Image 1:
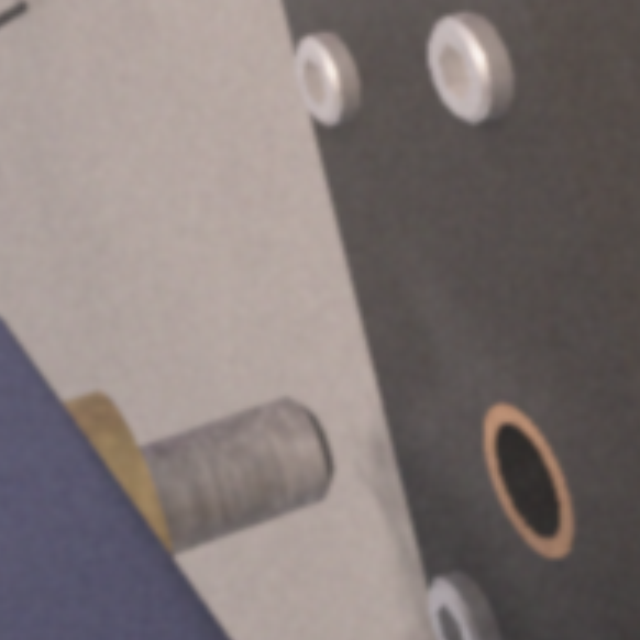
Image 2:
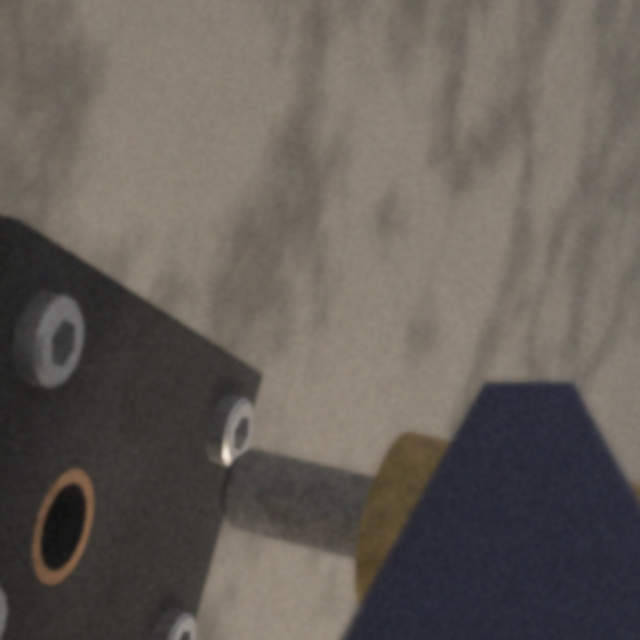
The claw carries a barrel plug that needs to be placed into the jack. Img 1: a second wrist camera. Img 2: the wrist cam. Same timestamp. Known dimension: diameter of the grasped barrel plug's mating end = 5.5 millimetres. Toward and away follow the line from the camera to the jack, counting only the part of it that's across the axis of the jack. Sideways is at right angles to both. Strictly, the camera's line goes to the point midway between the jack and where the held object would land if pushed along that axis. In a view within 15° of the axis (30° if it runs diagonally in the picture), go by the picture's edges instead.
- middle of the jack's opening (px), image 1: (527, 479)
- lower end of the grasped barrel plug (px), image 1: (316, 443)
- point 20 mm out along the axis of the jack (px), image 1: (181, 596)
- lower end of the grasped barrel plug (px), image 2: (233, 486)
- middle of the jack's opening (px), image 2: (63, 527)
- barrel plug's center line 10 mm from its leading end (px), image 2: (376, 520)
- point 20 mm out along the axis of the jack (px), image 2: (355, 605)
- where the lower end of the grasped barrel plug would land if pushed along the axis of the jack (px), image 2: (107, 453)
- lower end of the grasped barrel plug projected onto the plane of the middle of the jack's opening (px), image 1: (458, 398)
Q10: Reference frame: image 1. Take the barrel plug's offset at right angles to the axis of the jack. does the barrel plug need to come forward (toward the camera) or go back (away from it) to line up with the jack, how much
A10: forward, 4.2 mm
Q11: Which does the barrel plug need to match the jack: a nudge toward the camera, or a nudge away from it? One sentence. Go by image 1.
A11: It needs a nudge toward the camera.
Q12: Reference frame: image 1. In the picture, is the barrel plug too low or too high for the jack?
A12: It's too high in the picture.
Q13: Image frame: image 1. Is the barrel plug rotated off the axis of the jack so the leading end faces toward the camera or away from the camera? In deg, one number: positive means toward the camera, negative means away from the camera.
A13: 1
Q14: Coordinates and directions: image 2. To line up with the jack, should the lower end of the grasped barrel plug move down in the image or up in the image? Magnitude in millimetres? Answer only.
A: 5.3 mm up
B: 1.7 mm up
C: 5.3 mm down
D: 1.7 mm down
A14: C
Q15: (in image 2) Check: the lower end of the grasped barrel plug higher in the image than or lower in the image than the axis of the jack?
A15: higher
